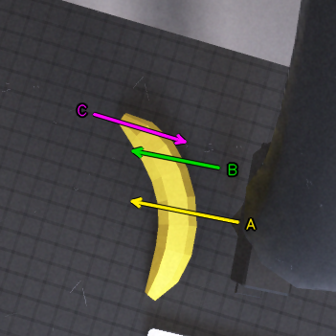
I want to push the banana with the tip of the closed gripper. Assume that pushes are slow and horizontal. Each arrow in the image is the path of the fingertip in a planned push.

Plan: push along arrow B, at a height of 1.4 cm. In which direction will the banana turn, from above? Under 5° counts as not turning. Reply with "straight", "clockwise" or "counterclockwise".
counterclockwise

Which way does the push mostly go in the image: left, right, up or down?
left
